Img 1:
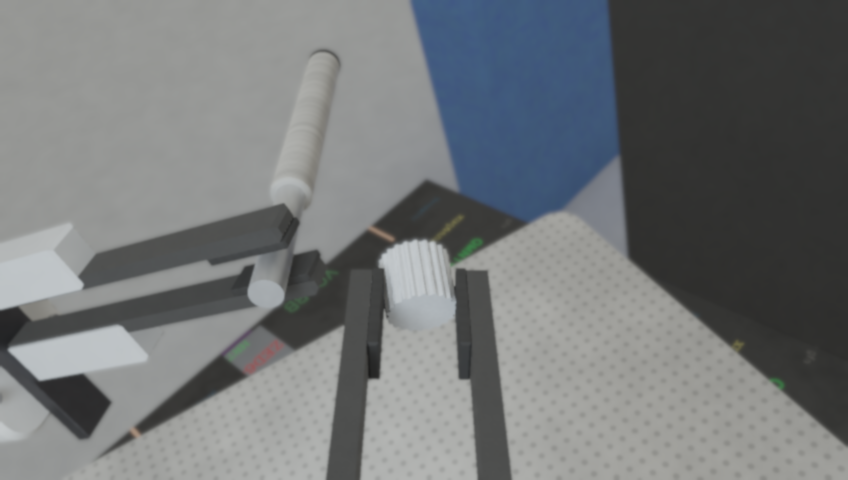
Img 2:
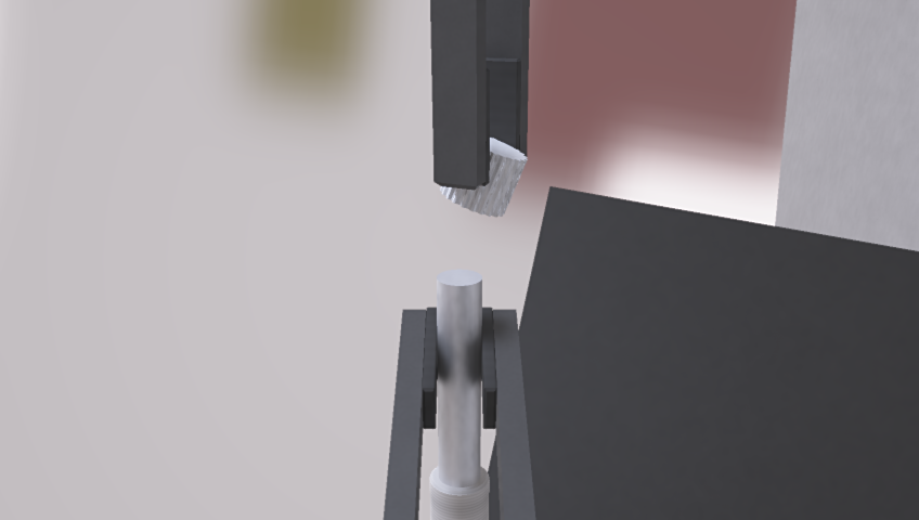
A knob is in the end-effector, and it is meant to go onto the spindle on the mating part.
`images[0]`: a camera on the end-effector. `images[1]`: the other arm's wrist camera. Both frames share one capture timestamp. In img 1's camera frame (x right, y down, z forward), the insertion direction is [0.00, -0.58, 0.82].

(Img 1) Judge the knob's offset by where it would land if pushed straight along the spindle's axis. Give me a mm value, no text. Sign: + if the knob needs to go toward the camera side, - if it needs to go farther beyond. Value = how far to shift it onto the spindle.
-18.9
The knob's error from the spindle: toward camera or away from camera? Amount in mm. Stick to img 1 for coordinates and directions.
Toward camera, 18.9 mm.
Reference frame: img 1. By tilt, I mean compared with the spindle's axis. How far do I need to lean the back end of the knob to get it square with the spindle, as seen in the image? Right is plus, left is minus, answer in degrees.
-11.2°
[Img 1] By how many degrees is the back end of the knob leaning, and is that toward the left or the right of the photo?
11.2°, toward the right.
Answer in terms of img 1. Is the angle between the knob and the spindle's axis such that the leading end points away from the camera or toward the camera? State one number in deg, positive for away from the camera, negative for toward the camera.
-18.1
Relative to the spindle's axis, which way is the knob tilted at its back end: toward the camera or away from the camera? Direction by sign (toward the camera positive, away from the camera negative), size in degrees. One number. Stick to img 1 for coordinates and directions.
-18.1
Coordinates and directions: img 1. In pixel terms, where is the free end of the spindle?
(266, 294)
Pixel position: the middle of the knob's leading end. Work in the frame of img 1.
(413, 260)
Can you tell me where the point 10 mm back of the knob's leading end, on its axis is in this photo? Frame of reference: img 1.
(419, 298)
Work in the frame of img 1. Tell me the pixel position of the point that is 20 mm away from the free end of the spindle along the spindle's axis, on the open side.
(251, 352)
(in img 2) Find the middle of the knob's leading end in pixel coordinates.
(472, 201)
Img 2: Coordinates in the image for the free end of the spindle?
(459, 277)
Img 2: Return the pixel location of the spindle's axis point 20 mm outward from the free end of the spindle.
(459, 174)
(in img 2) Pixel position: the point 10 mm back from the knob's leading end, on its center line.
(488, 161)
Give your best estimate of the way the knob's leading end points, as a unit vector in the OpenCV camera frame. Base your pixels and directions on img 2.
[-0.36, 0.87, 0.33]
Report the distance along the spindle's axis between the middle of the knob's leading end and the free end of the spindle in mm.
4.1 mm
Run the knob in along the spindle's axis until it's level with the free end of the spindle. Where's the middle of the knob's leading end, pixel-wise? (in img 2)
(472, 218)
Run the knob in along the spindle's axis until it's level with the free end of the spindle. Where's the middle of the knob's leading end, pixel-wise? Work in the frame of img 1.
(413, 249)
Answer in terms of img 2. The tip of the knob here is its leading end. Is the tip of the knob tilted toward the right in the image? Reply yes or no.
no
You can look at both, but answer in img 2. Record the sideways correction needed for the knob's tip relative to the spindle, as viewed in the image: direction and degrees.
Right, 21.1°
